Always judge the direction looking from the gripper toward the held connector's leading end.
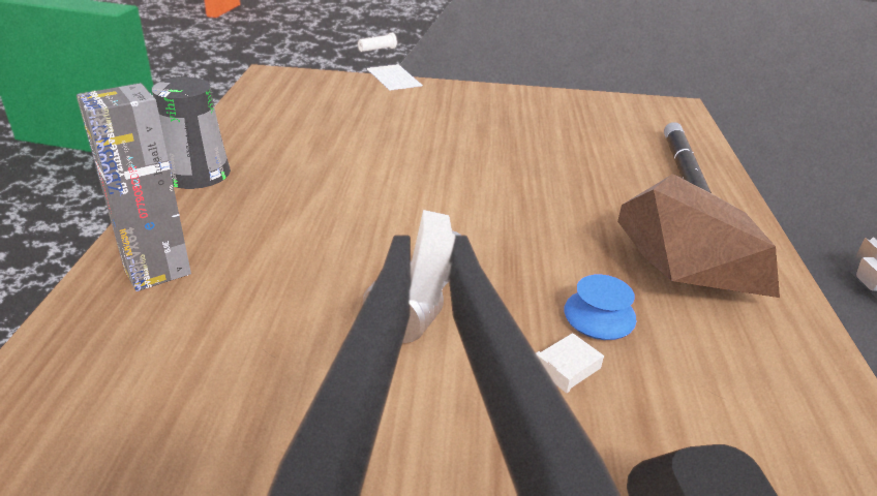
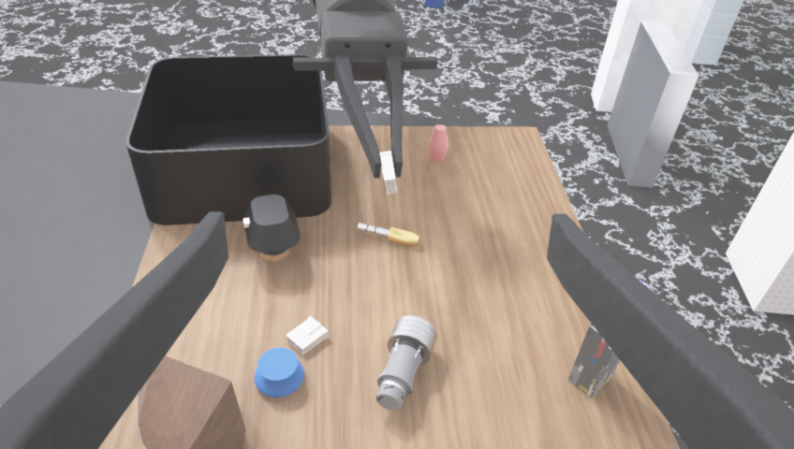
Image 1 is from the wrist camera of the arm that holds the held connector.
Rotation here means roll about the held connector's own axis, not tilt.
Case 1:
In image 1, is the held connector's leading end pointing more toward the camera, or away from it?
Away

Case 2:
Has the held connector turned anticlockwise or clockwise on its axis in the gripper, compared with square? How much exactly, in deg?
12 deg clockwise
